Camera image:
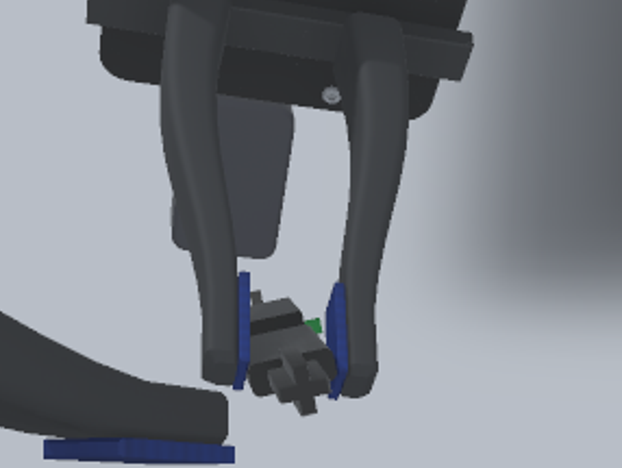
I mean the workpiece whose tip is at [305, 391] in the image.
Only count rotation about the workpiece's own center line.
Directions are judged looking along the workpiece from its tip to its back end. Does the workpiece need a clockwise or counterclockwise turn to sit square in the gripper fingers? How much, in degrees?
Clockwise, 19°
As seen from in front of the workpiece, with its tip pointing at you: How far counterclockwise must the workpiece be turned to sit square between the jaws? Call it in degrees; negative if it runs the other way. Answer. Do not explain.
-19
